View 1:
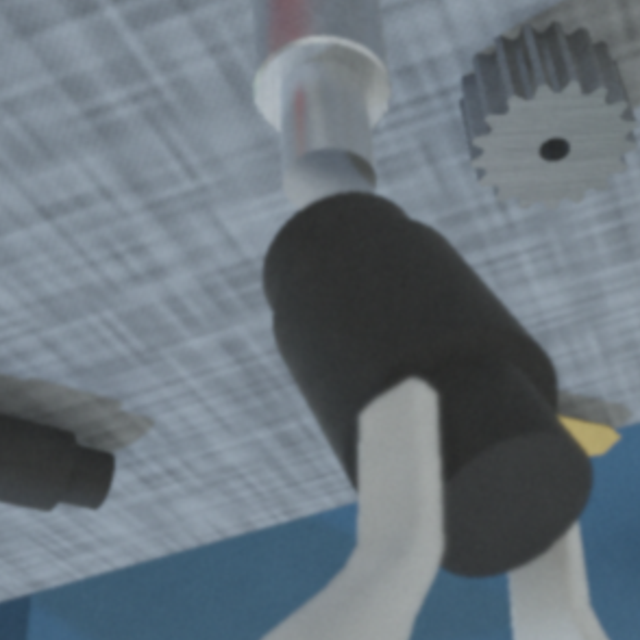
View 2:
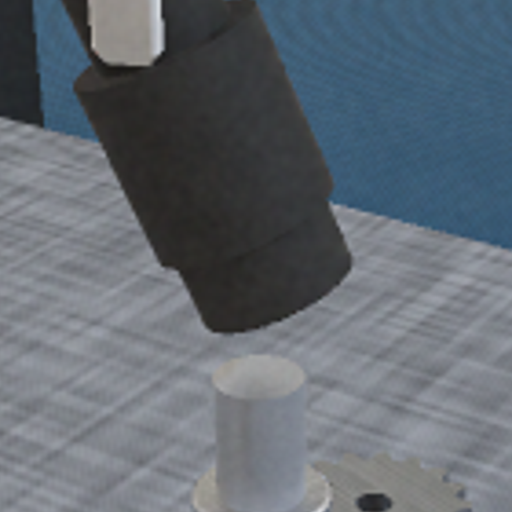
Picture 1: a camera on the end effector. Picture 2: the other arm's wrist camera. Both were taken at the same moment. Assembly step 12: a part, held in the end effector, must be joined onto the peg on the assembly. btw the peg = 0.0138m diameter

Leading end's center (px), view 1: [342, 265]
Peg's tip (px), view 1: [330, 183]
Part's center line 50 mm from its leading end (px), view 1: [495, 483]
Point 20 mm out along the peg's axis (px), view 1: [338, 284]
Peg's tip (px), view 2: [258, 377]
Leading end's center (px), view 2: [278, 291]
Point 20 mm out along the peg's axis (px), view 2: [255, 254]
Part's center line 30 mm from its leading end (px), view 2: [192, 105]
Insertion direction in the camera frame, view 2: [0.01, 0.83, 0.55]
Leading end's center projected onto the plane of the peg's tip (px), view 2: [279, 366]
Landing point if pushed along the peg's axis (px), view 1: [337, 204]
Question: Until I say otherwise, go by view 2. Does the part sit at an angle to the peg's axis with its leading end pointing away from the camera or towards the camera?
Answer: Towards
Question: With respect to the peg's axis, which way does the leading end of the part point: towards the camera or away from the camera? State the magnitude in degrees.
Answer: Towards, 6°
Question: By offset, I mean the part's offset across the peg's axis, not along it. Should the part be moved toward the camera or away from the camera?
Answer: toward the camera
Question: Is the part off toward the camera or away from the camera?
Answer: away from the camera
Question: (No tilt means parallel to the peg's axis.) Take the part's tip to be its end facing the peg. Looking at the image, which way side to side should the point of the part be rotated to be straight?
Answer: Left
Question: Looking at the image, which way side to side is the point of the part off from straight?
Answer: Right
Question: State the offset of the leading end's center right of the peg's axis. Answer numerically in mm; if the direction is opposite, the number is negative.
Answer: 3
